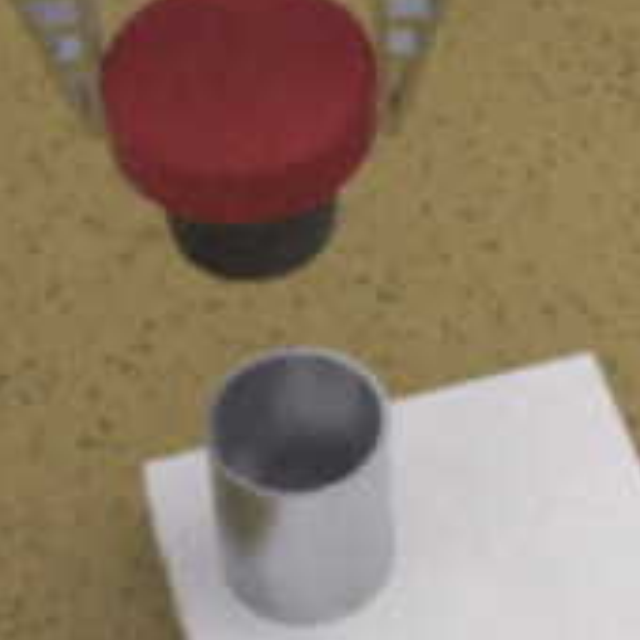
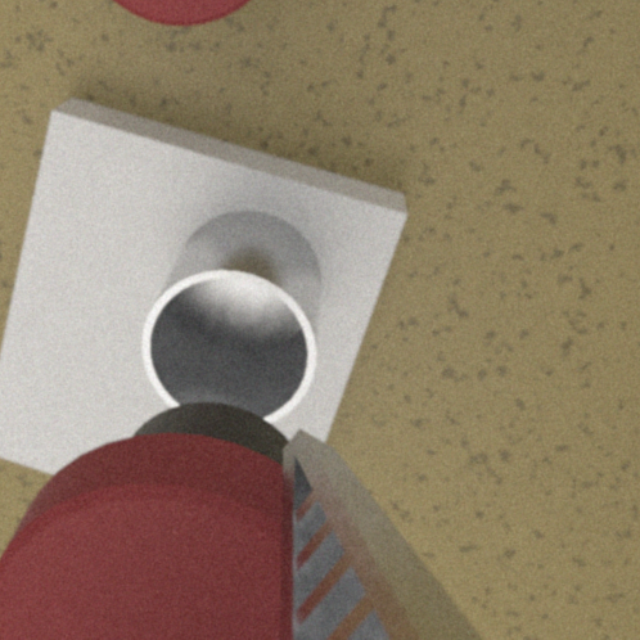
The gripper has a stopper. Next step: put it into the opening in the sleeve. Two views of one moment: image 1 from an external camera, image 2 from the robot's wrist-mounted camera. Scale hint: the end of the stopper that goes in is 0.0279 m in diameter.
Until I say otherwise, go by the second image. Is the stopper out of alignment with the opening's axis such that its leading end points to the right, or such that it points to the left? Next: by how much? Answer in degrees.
1° right

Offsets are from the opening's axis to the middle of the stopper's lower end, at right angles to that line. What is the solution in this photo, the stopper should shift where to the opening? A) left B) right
A

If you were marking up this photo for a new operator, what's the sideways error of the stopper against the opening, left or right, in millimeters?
Right, 3 mm

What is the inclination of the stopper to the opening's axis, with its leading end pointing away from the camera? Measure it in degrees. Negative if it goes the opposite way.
1

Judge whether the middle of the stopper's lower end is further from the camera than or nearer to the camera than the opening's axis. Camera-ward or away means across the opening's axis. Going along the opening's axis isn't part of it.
nearer

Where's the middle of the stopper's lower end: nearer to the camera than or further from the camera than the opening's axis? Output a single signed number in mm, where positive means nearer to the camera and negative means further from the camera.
3

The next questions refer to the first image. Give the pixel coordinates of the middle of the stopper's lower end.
(253, 217)

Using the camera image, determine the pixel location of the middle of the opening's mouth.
(296, 421)

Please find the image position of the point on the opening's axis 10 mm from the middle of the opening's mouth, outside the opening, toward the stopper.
(293, 383)

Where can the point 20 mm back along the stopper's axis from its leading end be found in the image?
(243, 126)

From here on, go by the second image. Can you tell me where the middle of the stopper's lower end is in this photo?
(212, 489)

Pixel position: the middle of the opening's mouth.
(227, 352)

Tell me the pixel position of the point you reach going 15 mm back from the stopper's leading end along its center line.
(194, 559)

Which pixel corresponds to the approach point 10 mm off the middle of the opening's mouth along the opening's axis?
(220, 377)

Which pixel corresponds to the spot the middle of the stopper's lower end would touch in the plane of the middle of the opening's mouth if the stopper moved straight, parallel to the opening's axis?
(248, 339)

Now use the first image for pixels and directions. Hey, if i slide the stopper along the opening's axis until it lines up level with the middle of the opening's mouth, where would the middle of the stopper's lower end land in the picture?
(271, 413)

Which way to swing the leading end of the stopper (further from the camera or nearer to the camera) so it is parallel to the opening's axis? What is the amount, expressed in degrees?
1° nearer

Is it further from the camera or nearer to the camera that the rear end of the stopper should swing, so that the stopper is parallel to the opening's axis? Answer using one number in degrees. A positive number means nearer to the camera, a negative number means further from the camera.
-1
